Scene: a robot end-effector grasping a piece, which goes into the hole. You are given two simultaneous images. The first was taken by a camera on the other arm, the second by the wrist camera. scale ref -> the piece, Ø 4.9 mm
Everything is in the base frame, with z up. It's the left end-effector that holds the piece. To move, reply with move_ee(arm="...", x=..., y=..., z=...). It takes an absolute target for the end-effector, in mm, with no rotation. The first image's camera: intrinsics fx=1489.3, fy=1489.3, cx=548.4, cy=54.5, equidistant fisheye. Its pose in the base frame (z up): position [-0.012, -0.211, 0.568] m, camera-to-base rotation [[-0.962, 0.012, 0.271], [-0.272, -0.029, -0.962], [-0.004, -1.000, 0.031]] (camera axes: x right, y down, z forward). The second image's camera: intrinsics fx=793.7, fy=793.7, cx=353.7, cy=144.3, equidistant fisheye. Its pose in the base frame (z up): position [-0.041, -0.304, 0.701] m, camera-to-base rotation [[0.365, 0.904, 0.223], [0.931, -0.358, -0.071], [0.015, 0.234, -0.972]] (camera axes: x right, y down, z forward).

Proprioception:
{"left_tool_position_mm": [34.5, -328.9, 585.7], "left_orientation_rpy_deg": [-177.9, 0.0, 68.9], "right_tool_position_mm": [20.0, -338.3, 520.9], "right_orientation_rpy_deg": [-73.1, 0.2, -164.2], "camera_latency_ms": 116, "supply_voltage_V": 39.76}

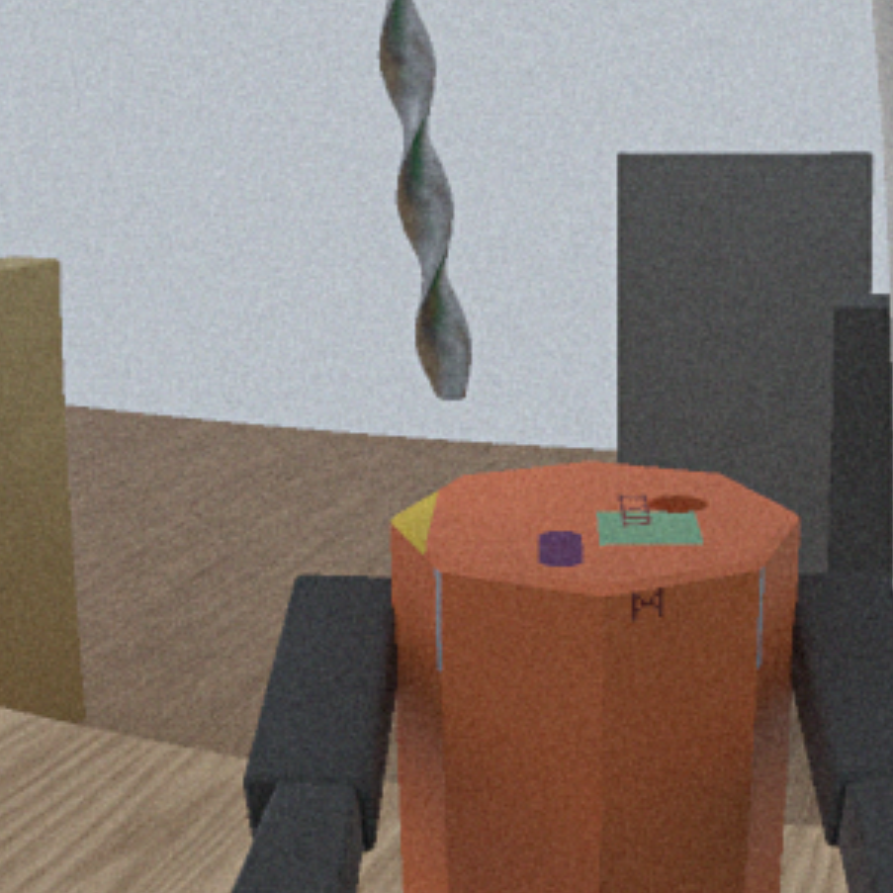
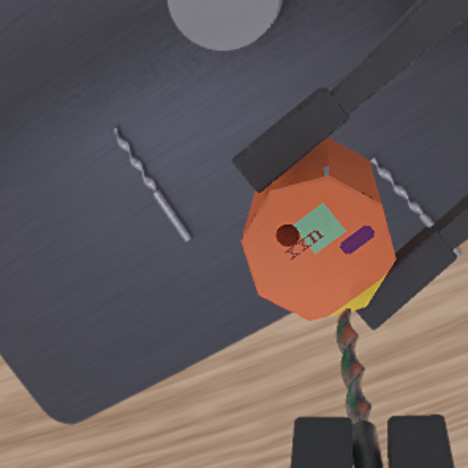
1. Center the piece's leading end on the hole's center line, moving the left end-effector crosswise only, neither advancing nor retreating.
move_ee(arm="left", x=15.3, y=-334.7, z=585.6)
